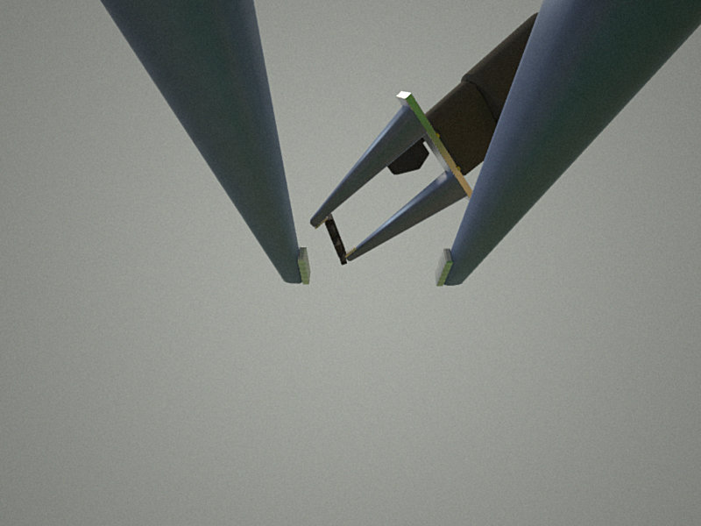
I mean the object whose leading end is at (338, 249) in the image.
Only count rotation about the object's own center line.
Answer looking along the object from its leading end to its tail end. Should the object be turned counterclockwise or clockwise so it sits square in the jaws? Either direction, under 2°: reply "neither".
Counterclockwise

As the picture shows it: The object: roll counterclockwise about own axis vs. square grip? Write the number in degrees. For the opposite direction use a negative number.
-21.4

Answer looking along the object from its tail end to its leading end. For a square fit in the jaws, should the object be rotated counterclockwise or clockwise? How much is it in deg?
Clockwise, 21.4°
